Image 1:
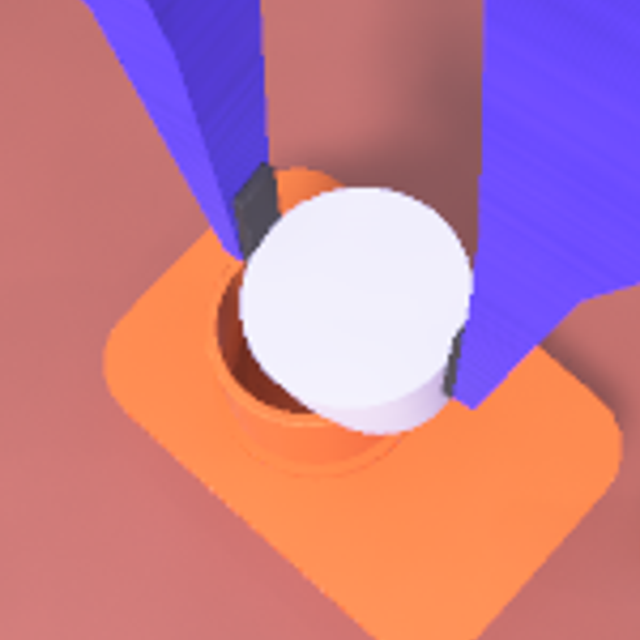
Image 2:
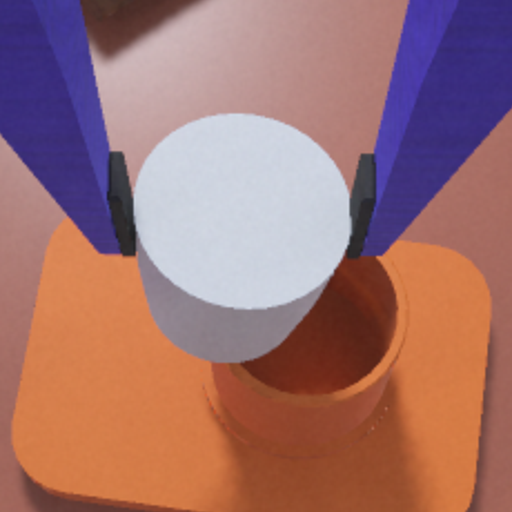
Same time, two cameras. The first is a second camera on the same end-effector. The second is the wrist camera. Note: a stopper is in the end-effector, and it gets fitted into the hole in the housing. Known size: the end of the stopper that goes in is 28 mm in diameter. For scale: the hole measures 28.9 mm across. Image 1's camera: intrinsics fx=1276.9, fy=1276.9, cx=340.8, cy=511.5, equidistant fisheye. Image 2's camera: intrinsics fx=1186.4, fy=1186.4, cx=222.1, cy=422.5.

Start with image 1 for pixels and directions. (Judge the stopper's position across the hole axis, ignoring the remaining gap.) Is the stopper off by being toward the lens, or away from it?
Toward the lens, 8.6 mm.

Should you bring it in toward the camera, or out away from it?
Out away from it

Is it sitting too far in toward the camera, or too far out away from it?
Too far in toward the camera

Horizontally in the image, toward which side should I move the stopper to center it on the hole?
The left.

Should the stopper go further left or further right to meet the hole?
left

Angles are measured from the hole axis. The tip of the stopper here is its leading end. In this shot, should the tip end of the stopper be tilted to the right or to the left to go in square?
It should be tilted to the left.

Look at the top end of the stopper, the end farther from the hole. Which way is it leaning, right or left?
Left

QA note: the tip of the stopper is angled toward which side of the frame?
Right
